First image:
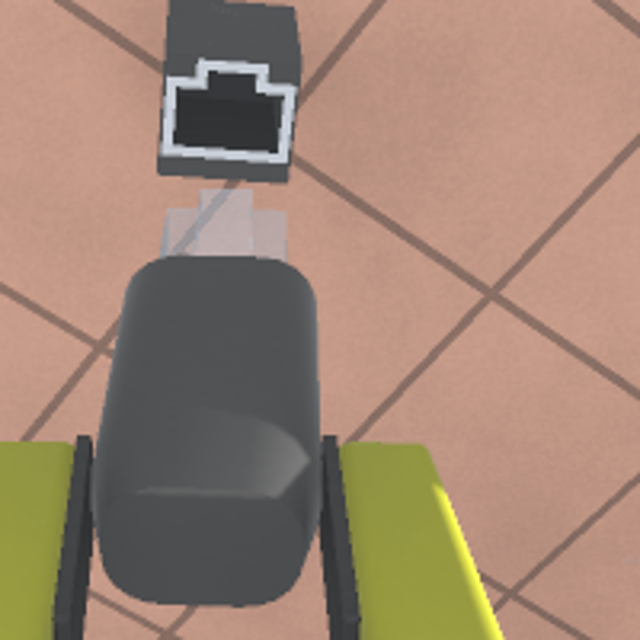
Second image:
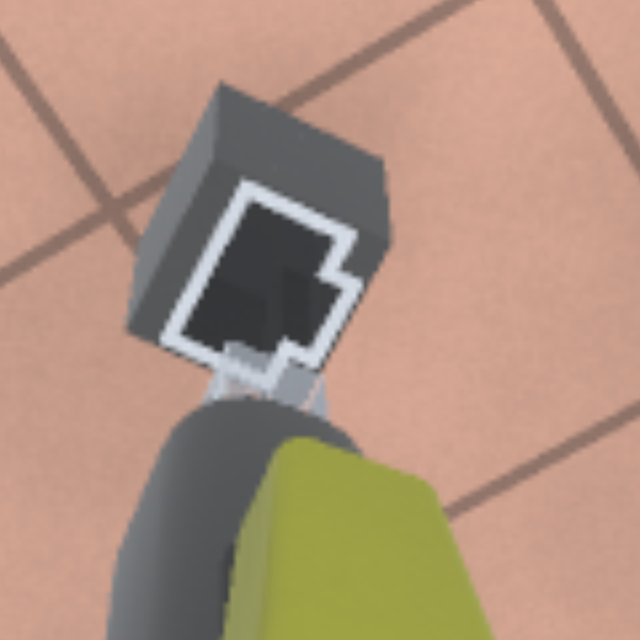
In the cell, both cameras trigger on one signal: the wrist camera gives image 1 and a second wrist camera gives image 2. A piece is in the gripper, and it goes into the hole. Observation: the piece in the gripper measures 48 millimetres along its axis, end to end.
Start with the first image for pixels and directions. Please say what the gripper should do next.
Swing the piece's rear end 3 degrees right, pivoting on its tip. Roll it 5 degrees clockwise, as seen from its rear end. Move the piece 1 mm toward the camera. Then push it straight in.
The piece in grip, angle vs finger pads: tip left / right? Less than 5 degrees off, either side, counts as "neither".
neither
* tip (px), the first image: [226, 238]
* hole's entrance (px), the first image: [227, 120]
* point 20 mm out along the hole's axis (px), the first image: [229, 198]
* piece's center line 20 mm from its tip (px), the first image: [217, 345]
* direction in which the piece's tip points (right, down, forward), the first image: [0.05, -0.55, 0.84]
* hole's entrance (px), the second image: [257, 287]
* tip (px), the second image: [242, 434]
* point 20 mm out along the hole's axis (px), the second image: [253, 397]
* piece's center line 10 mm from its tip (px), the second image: [242, 497]
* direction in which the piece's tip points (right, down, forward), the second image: [0.01, -0.36, 0.93]
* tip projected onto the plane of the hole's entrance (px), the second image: [249, 279]
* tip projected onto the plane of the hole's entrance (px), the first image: [224, 127]
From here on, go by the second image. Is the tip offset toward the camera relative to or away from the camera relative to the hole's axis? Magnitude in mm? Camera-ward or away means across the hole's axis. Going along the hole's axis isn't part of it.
1 mm toward
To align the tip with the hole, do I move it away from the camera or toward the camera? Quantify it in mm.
1 mm away
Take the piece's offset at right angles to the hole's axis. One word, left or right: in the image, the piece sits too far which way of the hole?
left
